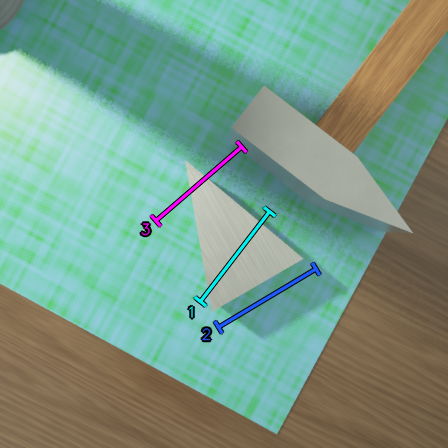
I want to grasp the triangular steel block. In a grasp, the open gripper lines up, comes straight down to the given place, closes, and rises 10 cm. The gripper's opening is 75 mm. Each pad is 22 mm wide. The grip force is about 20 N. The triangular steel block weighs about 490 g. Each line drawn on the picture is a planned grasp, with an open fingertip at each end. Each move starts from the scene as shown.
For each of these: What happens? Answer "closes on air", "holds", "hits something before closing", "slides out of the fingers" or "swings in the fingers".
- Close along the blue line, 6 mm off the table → closes on air
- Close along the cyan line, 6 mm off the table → holds
